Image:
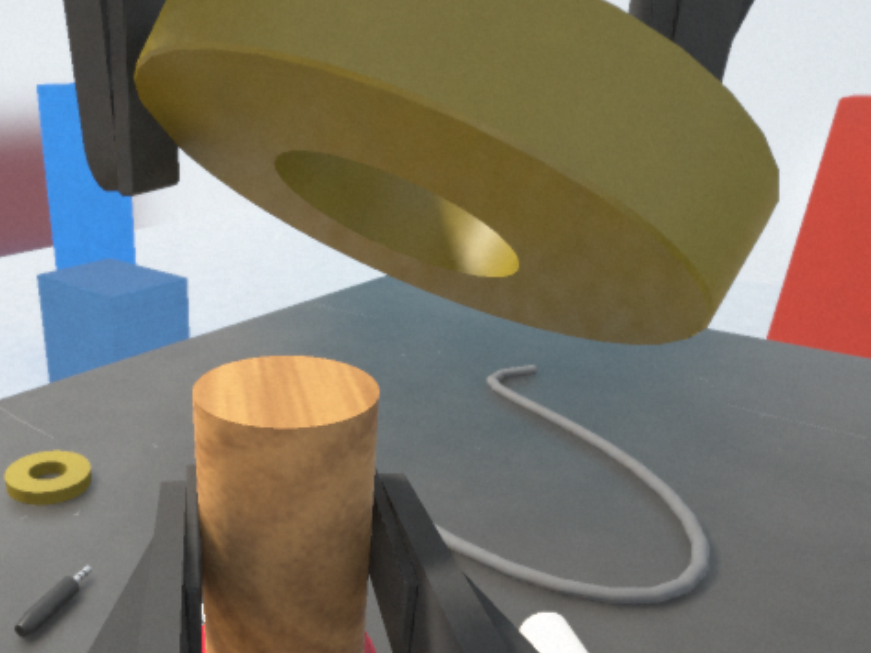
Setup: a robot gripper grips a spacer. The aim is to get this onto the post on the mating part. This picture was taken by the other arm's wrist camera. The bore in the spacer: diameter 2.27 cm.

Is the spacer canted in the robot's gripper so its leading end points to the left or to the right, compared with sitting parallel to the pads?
Left

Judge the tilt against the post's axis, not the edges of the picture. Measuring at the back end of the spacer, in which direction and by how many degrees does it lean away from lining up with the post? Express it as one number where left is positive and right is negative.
-26°

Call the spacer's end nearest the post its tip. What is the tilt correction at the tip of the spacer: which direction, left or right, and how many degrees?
Right, 26°

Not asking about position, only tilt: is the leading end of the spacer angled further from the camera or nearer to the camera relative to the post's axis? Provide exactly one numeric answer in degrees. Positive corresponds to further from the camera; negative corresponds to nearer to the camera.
-24

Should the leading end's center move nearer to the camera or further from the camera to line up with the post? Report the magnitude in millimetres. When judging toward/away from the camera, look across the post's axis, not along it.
Further, 13.5 mm

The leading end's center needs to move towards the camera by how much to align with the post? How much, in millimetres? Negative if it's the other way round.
-13.5
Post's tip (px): (284, 387)
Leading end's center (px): (391, 217)
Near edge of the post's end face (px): (277, 428)
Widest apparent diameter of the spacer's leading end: 628 px
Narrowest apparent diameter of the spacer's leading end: 173 px
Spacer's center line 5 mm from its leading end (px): (418, 164)
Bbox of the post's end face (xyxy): [193, 355, 379, 428]
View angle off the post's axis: 67 deg
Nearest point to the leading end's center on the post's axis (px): (284, 195)
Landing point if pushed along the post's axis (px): (377, 442)
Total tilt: 35 deg
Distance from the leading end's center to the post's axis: 16.8 mm
